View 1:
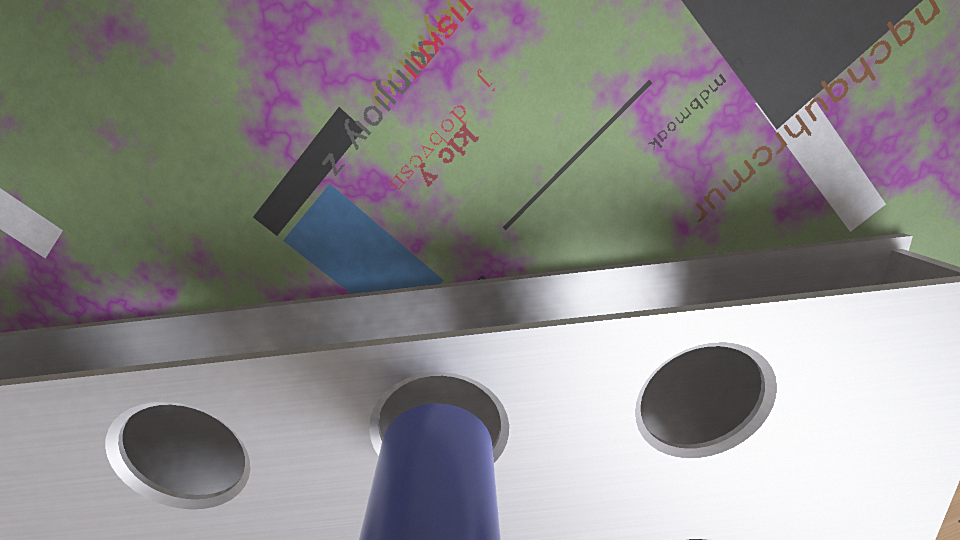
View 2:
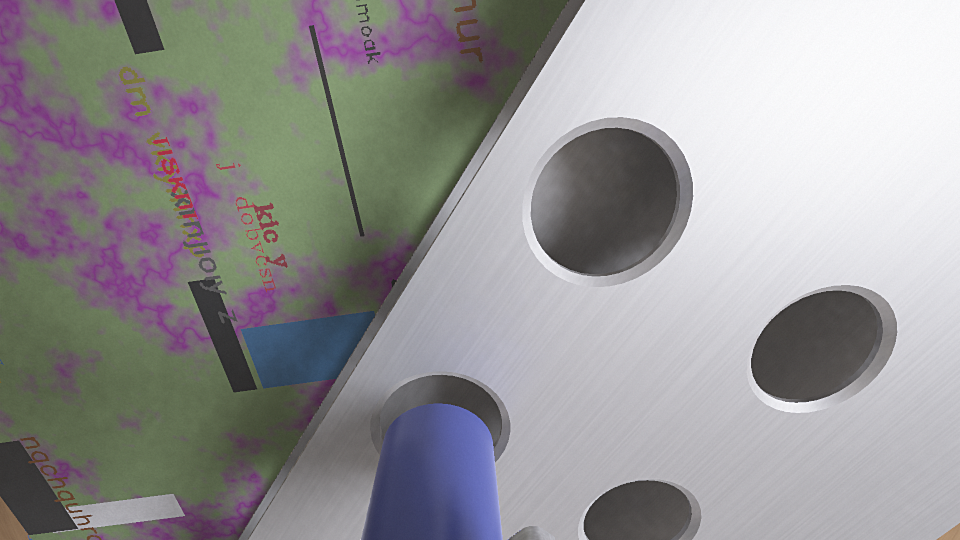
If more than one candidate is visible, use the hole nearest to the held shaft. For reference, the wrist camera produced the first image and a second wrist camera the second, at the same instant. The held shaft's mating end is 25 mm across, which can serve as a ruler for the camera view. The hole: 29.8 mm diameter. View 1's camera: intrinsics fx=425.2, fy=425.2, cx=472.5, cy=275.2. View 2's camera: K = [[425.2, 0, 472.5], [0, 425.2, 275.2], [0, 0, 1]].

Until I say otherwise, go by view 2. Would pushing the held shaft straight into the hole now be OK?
Yes. It's lined up and straight, so guide it straight in.
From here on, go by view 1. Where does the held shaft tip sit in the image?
(437, 448)
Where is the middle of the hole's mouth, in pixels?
(439, 431)
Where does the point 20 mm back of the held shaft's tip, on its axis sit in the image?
(431, 529)
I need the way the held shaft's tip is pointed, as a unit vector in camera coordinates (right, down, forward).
[-0.02, -0.37, 0.93]
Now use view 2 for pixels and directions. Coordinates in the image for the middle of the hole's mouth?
(440, 430)
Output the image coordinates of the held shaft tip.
(438, 448)
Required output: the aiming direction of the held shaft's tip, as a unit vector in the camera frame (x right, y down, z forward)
[-0.03, -0.37, 0.93]
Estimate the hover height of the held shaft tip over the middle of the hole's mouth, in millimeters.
5.7 mm
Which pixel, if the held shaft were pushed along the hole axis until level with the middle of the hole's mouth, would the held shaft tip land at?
(439, 431)
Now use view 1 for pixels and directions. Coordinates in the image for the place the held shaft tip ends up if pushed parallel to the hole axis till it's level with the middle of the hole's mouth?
(438, 430)
